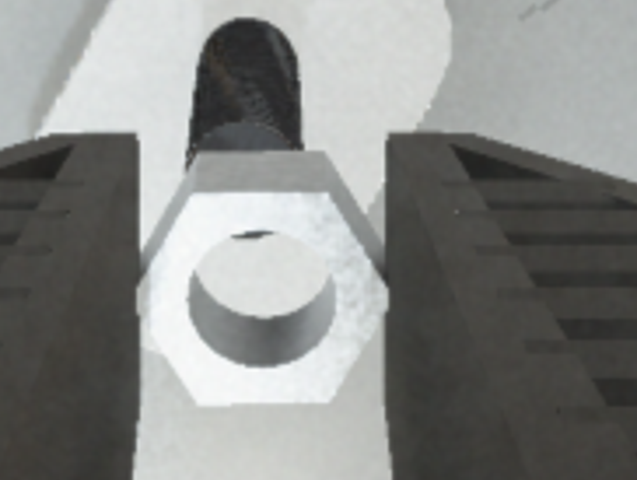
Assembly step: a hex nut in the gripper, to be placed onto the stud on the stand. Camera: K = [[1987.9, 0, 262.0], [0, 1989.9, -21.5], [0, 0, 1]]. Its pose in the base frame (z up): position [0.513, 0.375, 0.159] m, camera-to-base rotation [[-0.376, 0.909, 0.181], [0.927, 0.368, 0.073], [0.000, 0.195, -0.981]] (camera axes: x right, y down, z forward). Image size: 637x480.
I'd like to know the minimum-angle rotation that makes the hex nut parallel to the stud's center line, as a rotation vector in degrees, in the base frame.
[1, -5, 0]
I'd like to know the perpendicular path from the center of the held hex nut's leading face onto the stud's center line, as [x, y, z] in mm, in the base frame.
[-1.4, -1.9, 0.0]
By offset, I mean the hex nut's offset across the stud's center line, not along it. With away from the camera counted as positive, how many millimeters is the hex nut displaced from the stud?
2.0 mm
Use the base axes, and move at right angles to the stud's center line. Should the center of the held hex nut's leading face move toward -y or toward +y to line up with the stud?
-y
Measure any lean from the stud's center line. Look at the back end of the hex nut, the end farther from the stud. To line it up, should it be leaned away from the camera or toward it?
Toward it
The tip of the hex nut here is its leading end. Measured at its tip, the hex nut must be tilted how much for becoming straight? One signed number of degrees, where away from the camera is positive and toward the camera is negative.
+4°
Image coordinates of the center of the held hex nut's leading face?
(263, 251)
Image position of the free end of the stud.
(244, 182)
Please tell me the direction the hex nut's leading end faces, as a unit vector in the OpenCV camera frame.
[0.02, -0.27, 0.96]
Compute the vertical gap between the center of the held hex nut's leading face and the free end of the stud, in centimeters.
0.73
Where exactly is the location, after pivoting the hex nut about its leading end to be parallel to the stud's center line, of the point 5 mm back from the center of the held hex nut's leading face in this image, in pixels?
(263, 280)
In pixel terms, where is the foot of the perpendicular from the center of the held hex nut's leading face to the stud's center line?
(243, 219)
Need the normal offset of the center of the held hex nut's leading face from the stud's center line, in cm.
0.23
